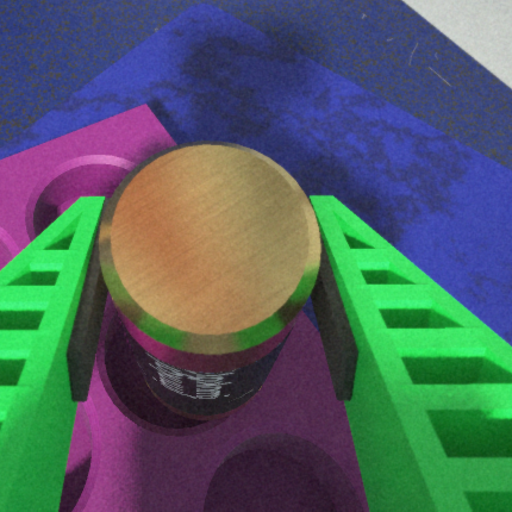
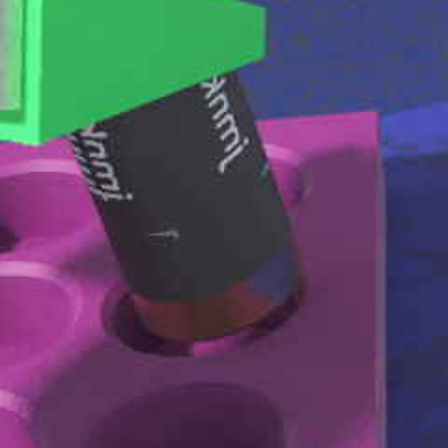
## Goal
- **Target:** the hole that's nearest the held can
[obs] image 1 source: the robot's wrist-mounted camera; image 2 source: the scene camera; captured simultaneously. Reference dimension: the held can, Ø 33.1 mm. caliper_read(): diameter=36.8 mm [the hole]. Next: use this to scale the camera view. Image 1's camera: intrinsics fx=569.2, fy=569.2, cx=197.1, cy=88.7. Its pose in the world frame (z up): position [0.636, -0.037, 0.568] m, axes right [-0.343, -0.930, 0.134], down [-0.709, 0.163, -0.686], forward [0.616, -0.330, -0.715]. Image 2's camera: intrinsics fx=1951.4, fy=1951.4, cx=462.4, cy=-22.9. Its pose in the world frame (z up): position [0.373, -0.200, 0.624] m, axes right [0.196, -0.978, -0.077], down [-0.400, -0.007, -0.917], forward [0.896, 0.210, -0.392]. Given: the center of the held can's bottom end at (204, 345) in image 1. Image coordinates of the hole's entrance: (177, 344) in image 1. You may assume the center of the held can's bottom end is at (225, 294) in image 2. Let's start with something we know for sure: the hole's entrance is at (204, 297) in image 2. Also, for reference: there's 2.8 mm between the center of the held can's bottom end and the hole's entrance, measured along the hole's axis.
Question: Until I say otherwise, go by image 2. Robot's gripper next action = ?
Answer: Swing the held can's back end 11° to the right, pivoting on its leading end. Move the held can 4 mm to the left and 5 mm away from the viewer. Then slide it straight in.
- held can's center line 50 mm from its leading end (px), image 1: (207, 280)
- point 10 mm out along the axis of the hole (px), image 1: (182, 328)
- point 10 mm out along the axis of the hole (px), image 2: (197, 253)
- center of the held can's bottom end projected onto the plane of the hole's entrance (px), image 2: (226, 307)
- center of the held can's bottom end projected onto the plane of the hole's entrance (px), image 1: (203, 349)
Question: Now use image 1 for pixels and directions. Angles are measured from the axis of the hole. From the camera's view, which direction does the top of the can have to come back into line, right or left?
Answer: Right
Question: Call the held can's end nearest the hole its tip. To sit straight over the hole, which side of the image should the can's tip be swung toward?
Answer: Left
